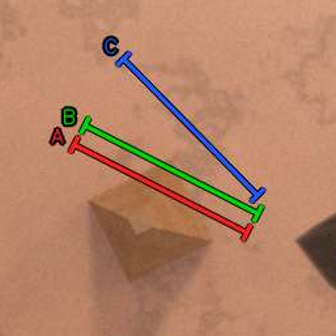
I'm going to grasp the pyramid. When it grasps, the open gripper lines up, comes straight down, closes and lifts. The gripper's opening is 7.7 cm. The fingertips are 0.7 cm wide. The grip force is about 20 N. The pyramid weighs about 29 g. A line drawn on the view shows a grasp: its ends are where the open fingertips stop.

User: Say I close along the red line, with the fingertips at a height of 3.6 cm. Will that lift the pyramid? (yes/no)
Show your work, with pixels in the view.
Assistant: Open fingertips: [74, 144] and [246, 232]
Way in: clear.
The fingers overlap it by 1.5 cm from their tips.
They meet a corner or a slope.
That's too steep for friction to hold.
Answer: no
